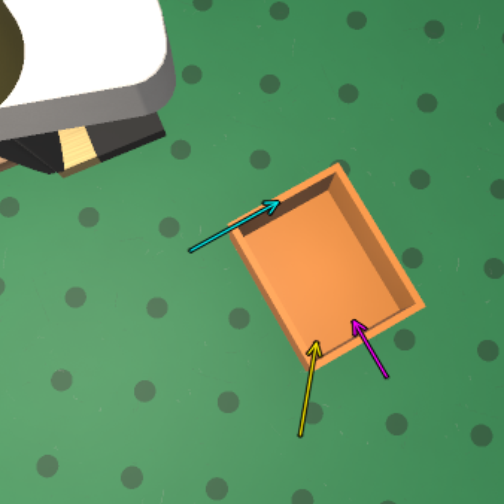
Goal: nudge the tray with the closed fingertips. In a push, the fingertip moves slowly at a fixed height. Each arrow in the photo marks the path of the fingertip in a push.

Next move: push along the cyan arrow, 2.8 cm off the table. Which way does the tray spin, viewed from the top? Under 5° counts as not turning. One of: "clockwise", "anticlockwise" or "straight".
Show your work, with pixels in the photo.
The push goes from (190, 250) to (277, 202).
In the photo, it goes mostly right.
The center of mass is at (320, 271).
The push's line passes above the center of mass.
Pushing right, above the center of mass, turns it clockwise.
Answer: clockwise
